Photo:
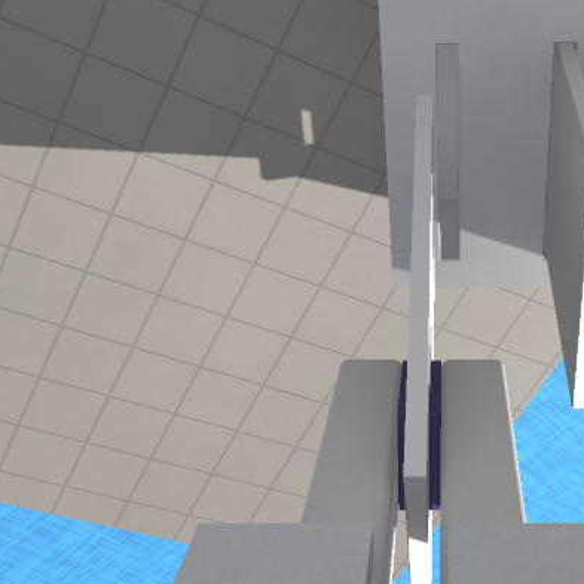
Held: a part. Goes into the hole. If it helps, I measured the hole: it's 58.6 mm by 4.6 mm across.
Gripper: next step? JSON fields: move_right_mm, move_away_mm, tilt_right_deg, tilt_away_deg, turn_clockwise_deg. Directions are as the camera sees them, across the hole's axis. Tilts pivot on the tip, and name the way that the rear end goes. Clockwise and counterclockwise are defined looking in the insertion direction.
{"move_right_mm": 5.2, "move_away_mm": -5.2, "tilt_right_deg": 0, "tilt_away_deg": -12, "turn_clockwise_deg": -1}
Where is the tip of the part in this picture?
(426, 191)
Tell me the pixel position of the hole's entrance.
(448, 160)
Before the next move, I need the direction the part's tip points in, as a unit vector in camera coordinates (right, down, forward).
[0.00, -0.70, 0.72]
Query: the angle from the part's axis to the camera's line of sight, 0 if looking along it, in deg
43
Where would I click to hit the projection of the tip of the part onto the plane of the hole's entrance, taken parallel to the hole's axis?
(426, 178)
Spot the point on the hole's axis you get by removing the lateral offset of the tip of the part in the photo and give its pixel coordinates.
(448, 172)
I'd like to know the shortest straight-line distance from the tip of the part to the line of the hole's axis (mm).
7
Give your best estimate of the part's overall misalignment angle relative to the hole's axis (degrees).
12
